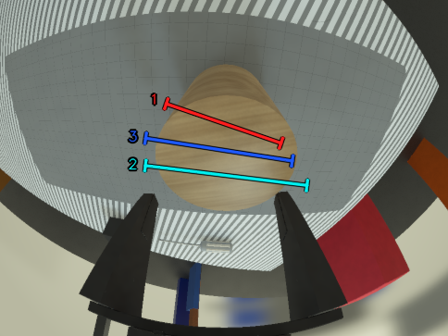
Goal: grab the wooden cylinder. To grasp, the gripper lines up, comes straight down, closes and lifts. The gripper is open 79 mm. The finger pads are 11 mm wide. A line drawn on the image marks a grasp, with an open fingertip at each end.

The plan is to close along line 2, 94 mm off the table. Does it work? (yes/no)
no
